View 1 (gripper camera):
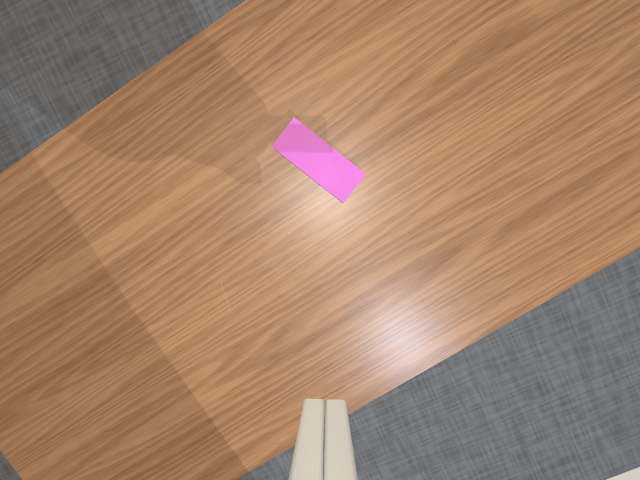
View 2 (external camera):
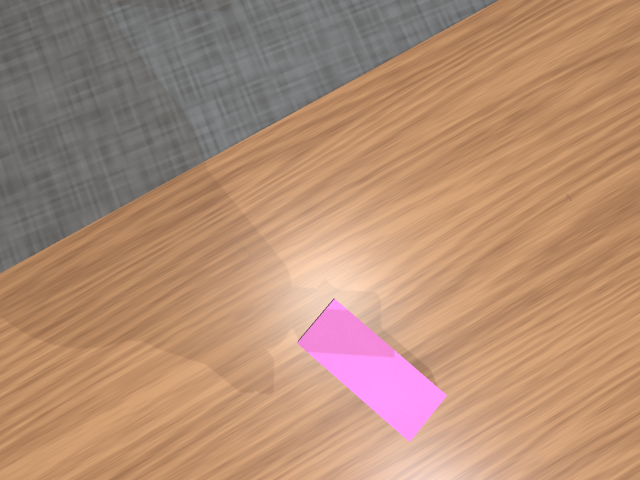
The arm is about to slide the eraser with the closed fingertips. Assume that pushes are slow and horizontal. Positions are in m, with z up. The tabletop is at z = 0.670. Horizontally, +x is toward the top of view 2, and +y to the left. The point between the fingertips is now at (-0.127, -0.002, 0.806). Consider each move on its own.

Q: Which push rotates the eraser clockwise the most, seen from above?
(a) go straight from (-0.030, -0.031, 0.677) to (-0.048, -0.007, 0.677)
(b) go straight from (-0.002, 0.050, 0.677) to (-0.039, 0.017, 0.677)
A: (a)
